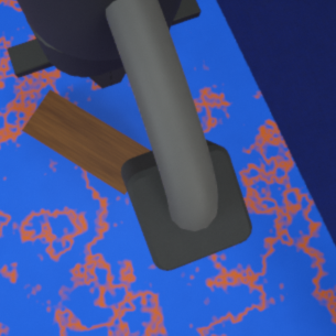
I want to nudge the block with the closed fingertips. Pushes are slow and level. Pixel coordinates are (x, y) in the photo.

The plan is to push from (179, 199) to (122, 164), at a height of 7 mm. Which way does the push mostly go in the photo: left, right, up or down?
left

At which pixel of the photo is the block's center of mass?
(87, 142)

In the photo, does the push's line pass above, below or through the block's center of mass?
Through it

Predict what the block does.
It slides along with almost no turn.
